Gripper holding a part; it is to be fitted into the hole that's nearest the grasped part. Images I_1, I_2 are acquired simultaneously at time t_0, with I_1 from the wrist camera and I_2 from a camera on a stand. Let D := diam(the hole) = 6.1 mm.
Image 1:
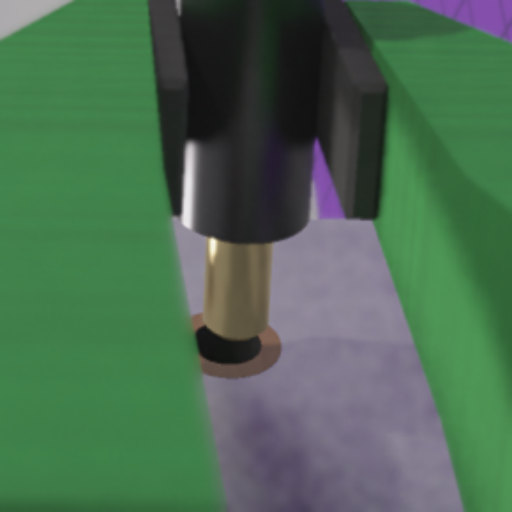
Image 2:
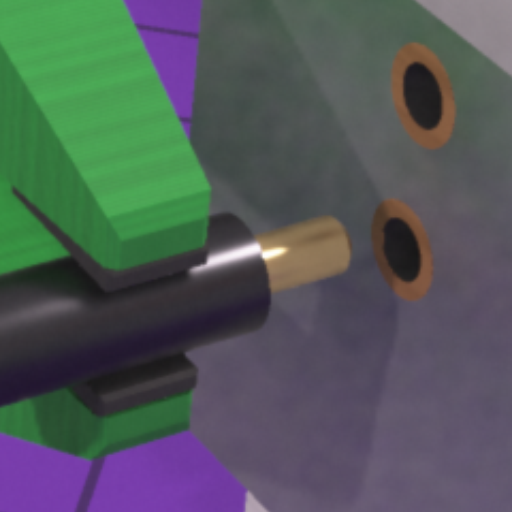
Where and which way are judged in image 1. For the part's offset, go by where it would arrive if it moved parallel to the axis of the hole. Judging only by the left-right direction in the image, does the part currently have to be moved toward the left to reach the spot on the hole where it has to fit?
Yes
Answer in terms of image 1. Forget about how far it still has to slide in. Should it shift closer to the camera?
No
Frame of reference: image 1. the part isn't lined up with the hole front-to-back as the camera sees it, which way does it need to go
back, away from the camera
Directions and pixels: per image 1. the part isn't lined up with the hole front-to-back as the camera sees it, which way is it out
forward, toward the camera
